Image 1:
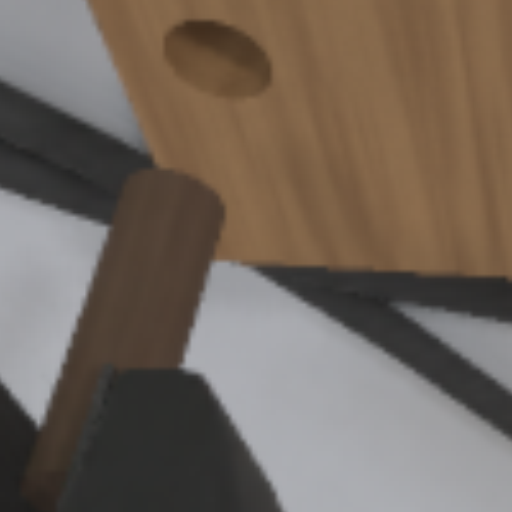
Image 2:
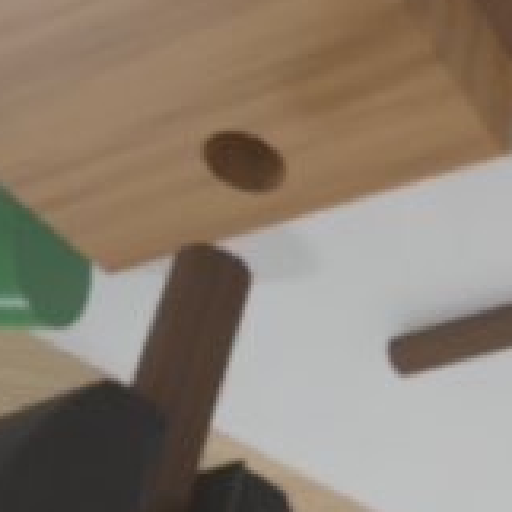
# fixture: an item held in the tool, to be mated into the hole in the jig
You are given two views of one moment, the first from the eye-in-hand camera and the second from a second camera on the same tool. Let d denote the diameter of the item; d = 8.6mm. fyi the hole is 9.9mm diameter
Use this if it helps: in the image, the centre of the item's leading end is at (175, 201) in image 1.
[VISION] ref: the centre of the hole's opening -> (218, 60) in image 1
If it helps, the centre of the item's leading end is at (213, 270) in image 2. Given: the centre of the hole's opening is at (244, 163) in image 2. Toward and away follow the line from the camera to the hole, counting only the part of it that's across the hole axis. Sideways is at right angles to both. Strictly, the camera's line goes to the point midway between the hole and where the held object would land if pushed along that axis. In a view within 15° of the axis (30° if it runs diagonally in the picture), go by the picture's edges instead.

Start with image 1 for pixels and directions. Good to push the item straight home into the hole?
Yes. It's lined up and straight, so push it straight in.
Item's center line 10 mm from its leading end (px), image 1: (147, 289)
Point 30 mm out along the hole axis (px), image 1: (139, 307)
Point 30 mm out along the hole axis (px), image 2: (183, 356)
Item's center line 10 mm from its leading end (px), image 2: (192, 338)
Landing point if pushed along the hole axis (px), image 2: (247, 162)
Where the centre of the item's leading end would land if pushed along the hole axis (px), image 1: (219, 63)
